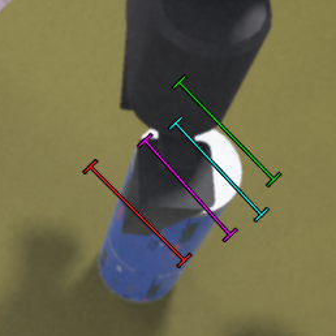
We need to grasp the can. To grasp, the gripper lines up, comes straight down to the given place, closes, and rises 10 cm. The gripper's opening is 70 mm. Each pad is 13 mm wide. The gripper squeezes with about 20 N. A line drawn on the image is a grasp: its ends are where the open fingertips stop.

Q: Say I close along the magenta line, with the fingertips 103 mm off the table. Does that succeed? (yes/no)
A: yes
